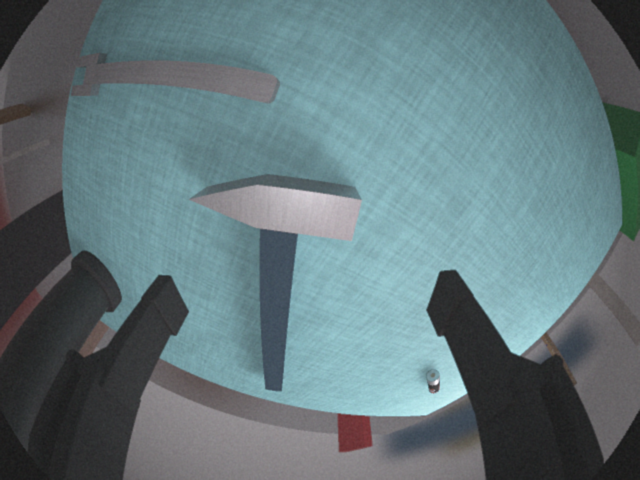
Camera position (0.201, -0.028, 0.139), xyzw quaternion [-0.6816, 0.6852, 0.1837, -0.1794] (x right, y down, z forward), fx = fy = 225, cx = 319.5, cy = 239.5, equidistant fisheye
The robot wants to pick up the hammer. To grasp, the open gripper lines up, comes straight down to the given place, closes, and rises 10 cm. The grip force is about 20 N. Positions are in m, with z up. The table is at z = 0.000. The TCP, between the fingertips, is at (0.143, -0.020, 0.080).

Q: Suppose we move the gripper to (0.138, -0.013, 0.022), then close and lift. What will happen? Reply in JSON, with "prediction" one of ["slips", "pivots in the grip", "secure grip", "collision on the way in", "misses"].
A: {"prediction": "slips"}

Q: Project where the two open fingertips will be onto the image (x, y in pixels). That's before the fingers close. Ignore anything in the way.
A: (217, 237) and (382, 232)

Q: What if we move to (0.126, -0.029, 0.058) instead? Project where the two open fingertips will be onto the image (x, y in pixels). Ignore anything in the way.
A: (225, 290) and (423, 285)

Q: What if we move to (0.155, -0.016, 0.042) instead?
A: (202, 228) and (401, 221)
